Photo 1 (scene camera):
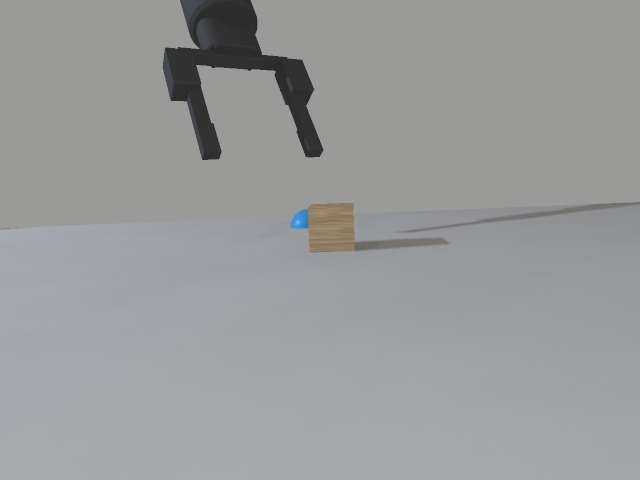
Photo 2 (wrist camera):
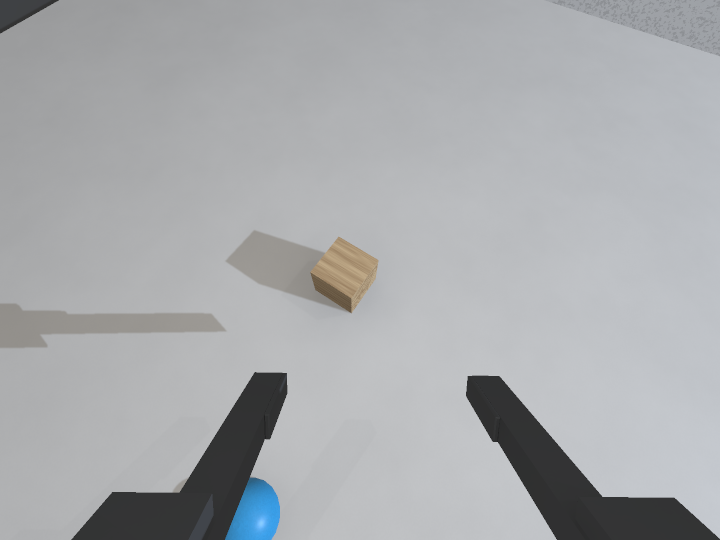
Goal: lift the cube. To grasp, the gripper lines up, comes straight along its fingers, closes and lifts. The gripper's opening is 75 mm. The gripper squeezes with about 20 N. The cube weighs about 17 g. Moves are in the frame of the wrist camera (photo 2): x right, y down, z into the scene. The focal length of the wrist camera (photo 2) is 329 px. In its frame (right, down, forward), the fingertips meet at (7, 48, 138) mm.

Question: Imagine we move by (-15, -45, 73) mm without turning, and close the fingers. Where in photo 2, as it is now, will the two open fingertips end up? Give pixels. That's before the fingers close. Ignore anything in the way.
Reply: (289, 273) and (406, 275)

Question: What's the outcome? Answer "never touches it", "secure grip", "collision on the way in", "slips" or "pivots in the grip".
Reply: secure grip

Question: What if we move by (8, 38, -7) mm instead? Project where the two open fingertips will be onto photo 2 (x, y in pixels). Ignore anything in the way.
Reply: (303, 484) and (491, 486)

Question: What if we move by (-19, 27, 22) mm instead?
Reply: (258, 422) and (413, 424)
